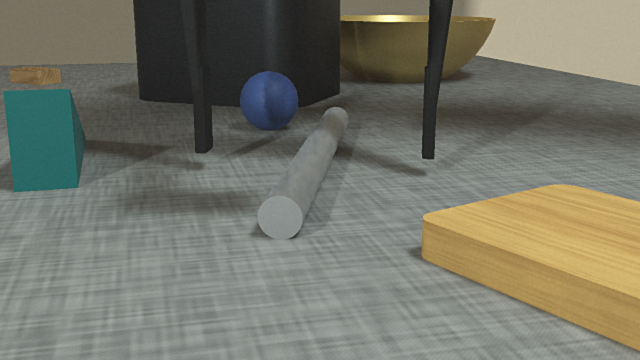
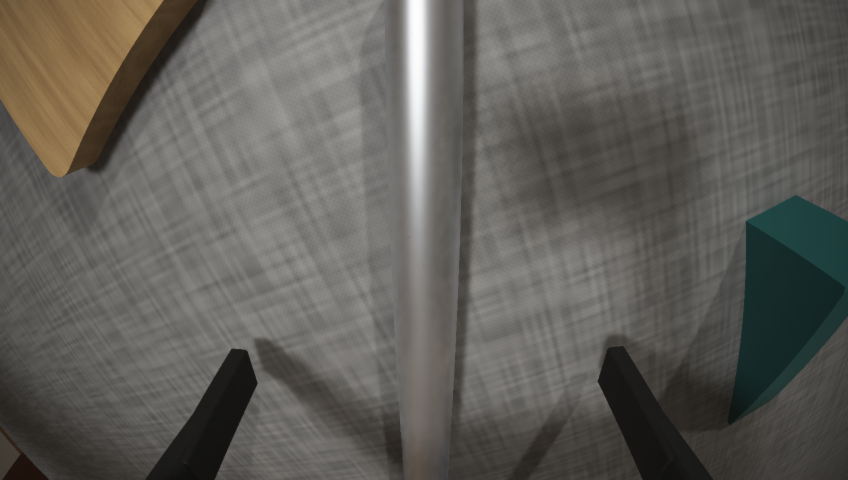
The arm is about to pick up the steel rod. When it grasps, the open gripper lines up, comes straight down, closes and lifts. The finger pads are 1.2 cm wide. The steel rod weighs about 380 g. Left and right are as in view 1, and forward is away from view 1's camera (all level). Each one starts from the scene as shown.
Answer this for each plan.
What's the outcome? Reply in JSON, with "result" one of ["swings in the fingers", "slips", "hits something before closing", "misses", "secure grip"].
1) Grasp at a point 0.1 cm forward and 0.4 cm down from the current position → {"result": "secure grip"}
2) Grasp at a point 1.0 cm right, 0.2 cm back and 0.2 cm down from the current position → {"result": "secure grip"}
